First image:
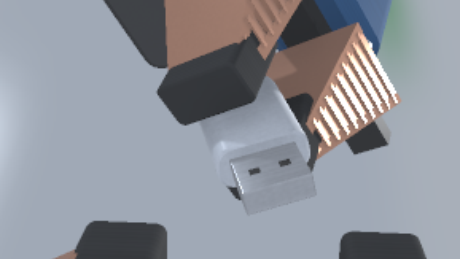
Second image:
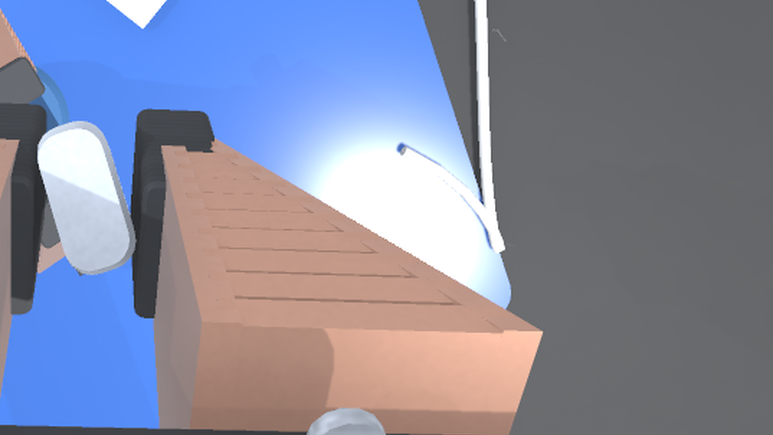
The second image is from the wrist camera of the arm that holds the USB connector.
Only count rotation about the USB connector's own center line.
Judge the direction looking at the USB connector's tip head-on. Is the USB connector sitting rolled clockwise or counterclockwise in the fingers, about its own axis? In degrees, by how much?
19° clockwise

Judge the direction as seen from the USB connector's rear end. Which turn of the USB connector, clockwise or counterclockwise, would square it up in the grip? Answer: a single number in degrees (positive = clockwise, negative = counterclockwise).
19

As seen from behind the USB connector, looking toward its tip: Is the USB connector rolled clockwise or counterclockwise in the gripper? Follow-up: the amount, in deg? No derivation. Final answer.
19° counterclockwise

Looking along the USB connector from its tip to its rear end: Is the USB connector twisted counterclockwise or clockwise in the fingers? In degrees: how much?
19° clockwise
